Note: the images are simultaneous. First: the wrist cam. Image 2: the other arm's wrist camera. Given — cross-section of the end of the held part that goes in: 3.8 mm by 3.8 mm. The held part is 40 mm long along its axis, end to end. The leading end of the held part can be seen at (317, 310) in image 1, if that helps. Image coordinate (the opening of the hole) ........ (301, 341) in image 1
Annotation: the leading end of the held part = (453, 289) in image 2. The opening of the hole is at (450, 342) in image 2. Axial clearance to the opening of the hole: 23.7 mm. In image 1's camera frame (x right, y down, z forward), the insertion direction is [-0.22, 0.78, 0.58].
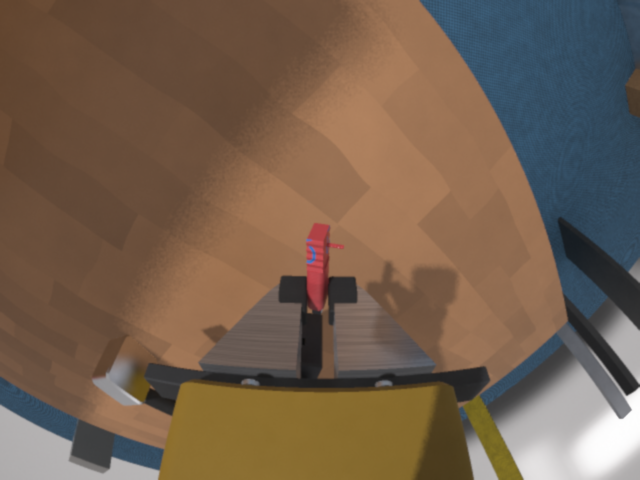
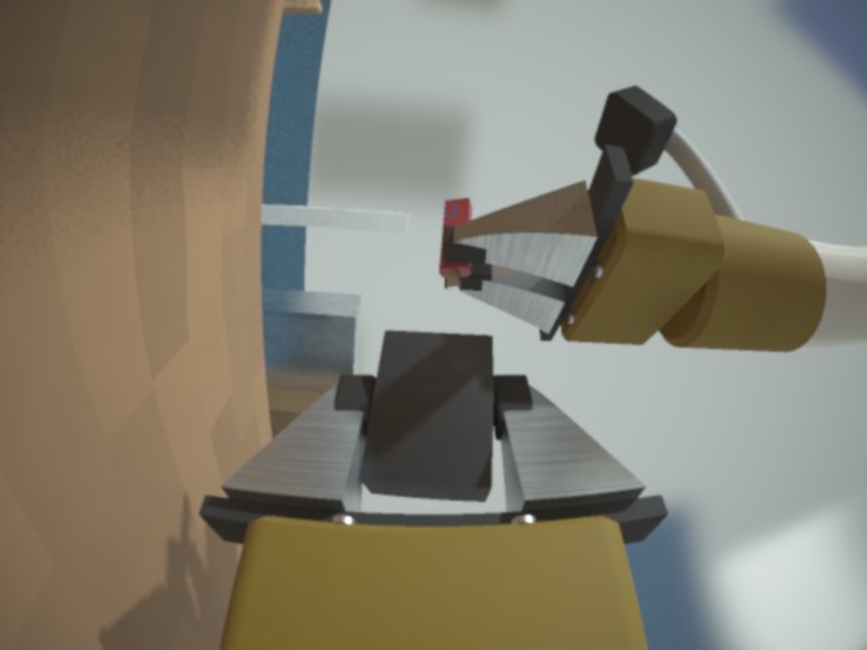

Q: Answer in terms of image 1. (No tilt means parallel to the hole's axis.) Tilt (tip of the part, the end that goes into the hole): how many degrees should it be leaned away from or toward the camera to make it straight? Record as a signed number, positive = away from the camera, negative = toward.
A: -3°
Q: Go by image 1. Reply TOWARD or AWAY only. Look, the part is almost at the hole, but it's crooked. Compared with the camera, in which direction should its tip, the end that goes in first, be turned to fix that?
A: TOWARD
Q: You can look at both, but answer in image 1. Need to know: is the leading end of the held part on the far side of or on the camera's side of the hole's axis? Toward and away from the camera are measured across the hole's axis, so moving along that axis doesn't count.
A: far side
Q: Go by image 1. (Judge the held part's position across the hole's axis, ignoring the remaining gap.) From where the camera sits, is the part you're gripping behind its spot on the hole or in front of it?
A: Behind
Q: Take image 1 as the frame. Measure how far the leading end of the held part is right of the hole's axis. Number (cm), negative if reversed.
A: 0.28
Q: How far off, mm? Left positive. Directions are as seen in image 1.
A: -2.8 mm
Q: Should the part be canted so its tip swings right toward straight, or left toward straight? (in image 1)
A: Left
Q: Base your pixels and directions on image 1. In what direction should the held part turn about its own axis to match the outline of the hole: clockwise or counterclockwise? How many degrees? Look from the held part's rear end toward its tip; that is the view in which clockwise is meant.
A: Hard to tell from this view: probably between 9° counterclockwise and 38° counterclockwise. I'd look again from closer, or from another side.
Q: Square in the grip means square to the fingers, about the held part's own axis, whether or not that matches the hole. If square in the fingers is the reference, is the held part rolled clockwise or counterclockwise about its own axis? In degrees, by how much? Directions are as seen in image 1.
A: Hard to tell from this view: probably between 25° clockwise and 4° counterclockwise. I'd look again from closer, or from another side.
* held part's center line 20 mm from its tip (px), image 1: (318, 275)
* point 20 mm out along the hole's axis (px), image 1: (309, 315)
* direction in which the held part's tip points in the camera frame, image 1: [-0.01, 0.80, 0.60]
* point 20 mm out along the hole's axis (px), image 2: (453, 291)
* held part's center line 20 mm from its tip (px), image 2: (456, 242)
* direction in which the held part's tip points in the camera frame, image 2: [-0.08, 0.90, -0.42]
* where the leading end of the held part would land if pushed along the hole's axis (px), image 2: (449, 347)
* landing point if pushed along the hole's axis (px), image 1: (307, 341)
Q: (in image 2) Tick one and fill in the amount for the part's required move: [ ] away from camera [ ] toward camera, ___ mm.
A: Toward camera, 2.9 mm
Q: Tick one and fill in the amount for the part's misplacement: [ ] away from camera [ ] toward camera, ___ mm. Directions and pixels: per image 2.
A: Away from camera, 2.9 mm
